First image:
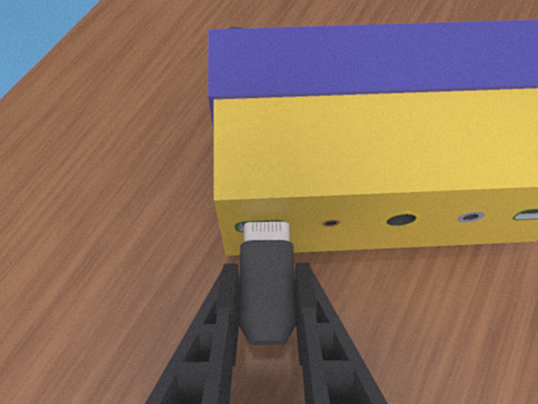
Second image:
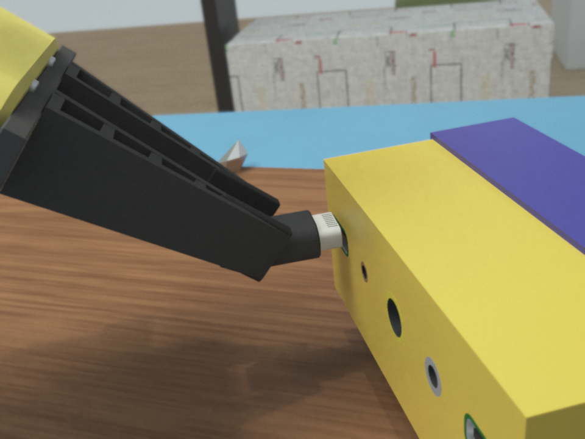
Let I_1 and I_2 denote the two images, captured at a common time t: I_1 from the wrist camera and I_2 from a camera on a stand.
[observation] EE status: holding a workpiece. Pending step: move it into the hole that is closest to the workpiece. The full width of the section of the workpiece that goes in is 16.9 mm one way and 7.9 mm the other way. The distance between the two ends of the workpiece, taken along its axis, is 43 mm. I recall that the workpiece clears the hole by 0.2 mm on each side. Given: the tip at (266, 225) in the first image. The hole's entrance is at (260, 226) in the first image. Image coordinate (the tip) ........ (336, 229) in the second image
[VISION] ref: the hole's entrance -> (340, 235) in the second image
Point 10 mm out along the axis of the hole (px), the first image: (261, 250)
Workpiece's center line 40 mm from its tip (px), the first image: (267, 334)
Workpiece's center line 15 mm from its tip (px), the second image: (295, 236)
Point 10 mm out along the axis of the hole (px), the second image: (313, 240)
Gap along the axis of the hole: 2 mm
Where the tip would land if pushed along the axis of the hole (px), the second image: (341, 228)
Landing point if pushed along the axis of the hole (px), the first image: (266, 221)

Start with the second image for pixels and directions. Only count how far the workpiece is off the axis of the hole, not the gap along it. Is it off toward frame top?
Yes

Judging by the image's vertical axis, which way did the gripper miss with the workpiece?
Up

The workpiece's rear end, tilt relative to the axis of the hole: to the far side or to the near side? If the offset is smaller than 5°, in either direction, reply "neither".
neither

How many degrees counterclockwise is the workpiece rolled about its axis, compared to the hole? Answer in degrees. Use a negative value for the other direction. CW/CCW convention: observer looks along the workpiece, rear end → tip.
1

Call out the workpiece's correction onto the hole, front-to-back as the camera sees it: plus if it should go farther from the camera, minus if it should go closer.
+4 mm

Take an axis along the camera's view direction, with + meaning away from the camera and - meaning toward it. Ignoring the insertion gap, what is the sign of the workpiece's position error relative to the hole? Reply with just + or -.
-

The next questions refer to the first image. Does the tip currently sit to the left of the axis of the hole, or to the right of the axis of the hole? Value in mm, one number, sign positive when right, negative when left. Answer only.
2

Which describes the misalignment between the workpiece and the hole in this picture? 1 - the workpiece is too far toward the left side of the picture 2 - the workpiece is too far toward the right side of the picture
2
